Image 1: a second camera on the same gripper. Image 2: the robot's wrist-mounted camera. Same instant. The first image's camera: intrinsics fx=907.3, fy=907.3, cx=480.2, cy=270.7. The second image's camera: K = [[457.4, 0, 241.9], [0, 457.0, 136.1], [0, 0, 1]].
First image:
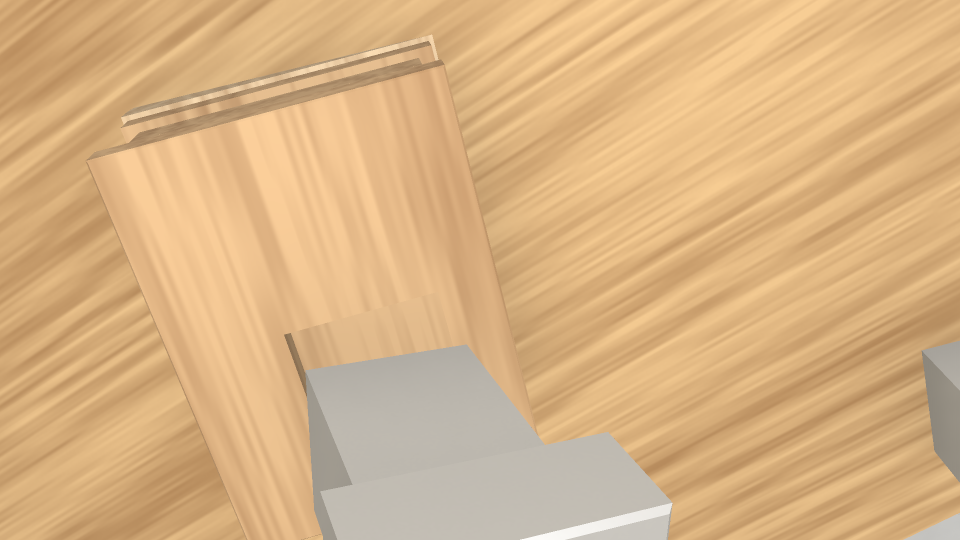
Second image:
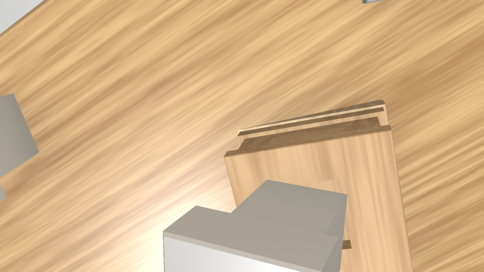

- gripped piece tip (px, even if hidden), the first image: (389, 426)
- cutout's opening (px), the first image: (382, 380)
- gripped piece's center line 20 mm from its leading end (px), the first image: (417, 480)
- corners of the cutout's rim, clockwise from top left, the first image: (283, 334), (437, 291), (475, 423), (331, 464)
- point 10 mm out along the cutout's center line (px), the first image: (384, 402)
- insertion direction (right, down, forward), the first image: [-0.14, -0.36, 0.92]
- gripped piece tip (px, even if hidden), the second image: (303, 223)
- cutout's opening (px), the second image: (306, 219)
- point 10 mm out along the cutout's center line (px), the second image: (305, 230)
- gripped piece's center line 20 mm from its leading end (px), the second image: (288, 245)
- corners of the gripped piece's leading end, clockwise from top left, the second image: (269, 180), (345, 194), (339, 266), (266, 248)
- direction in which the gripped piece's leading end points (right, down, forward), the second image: [0.41, -0.25, 0.88]
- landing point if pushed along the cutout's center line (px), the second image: (305, 210)
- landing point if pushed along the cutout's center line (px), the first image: (386, 397)
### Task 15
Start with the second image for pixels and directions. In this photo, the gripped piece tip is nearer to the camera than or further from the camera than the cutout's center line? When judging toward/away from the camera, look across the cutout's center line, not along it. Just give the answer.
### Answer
nearer
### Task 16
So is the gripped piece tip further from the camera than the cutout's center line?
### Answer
no
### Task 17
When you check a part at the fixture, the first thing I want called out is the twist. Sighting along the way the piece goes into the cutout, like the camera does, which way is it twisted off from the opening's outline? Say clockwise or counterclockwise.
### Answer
clockwise
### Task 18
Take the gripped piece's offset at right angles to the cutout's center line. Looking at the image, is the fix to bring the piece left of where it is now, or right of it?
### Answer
The fix is to bring it right.
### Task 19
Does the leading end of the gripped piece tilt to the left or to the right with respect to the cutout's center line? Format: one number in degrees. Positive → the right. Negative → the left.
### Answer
13
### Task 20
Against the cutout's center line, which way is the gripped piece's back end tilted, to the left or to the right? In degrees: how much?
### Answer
13 deg left
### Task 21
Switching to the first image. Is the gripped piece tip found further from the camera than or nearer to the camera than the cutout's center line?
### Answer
further
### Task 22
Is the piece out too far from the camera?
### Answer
Yes
